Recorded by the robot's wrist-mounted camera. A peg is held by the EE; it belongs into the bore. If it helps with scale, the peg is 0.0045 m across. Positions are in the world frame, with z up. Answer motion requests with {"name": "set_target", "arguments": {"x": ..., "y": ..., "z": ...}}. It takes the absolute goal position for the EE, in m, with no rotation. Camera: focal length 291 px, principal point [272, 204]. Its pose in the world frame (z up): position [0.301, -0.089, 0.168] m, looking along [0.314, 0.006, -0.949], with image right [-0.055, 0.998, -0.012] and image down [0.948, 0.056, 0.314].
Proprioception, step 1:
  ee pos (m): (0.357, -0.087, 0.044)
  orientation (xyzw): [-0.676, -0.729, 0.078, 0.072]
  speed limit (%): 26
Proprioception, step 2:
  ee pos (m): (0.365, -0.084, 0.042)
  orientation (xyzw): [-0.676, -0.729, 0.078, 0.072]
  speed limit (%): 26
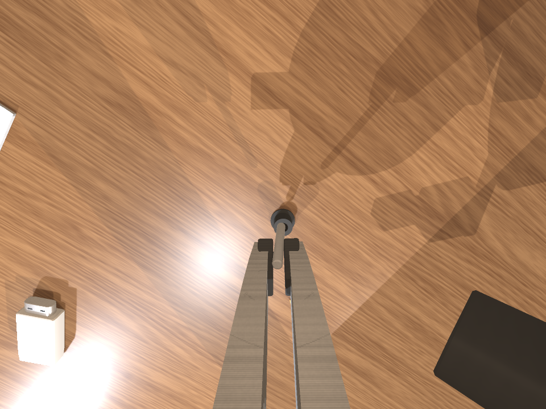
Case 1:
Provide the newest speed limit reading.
26%

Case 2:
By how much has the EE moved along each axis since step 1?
(0.008, 0.003, -0.002)

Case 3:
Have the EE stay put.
{"name": "set_target", "arguments": {"x": 0.365, "y": -0.084, "z": 0.042}}
